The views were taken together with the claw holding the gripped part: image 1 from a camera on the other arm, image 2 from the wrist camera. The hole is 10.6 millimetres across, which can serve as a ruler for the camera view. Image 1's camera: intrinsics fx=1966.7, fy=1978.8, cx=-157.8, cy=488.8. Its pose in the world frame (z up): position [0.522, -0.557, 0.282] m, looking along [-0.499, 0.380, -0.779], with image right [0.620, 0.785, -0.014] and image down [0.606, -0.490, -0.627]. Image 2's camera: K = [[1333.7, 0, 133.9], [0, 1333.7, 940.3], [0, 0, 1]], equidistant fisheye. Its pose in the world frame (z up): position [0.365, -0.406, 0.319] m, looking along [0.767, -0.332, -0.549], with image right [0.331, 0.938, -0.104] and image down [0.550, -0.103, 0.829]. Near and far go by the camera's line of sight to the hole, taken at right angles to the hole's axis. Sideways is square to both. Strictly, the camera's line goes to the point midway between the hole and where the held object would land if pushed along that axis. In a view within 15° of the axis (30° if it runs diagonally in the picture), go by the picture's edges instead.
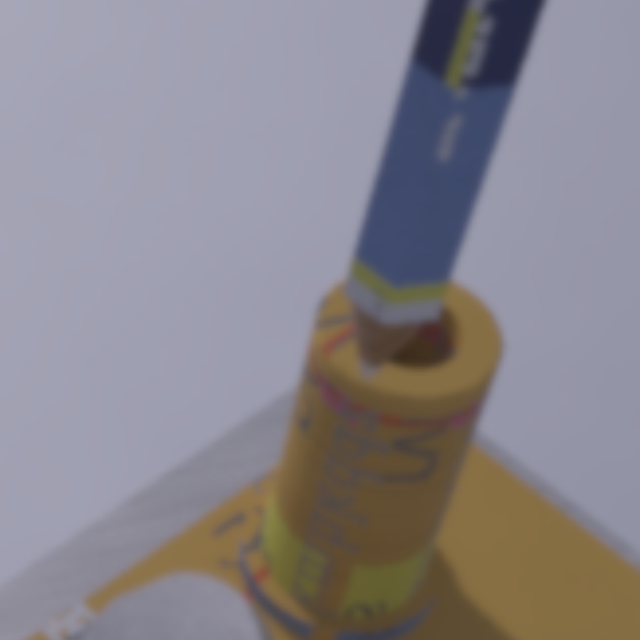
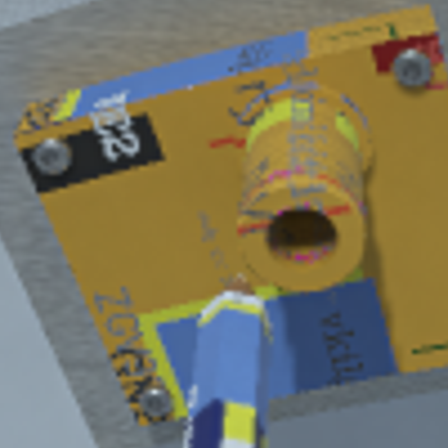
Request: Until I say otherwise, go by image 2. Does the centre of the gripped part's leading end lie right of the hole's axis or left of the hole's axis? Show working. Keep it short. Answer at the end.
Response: Leading end at [240, 277], hole at [301, 239]
Gap along the axis ≈ 2.5 mm
Pushed straight in, it lands at [241, 269]
Its miss has a component of 59.1 px left
Scale that way ≈ 6.92 px/mm
Offset = 59.1 / 6.92 = 8.5 mm
So: Left
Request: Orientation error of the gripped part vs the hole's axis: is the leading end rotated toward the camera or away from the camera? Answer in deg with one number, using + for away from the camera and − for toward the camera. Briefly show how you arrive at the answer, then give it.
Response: If it were straight, the gripped part would be seen about 28° from end-on
It's seen about 29° from end-on
Its back end leans 29 - 28 = 1° away from the camera, so its leading end points toward the camera
So: -1
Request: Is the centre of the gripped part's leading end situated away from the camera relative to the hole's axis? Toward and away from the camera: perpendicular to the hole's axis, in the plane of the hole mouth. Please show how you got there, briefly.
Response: Image 2: leading end at [240, 277], hole at [301, 239]
Image 1: leading end at [367, 376], hole at [409, 329]
Let g be the gap along the axis, d the offset away from image 2's camera, and s the offset to the right in image 2
s ≈ -8.5 mm
In image 2 it looks 6.0 mm out along the axis: 0.44 g + 0.9 d + 0.04 s = 6.0
In image 1 it looks -5.3 mm out along the axis: 0.71 g - 0.53 d + 0.46 s = -5.3
Solving: g = 2.4 mm, d = 5.9 mm
So: Yes
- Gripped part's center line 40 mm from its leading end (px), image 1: [470, 46]
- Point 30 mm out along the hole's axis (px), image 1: [481, 92]
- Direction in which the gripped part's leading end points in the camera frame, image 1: [0.00, 0.61, 0.79]
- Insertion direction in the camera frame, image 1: [0.01, 0.63, 0.78]
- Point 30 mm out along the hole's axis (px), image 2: [300, 340]
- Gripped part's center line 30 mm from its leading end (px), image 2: [230, 388]
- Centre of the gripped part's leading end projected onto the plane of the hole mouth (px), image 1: [362, 393]
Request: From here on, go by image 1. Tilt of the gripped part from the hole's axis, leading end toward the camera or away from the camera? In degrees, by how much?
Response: Away, 1°
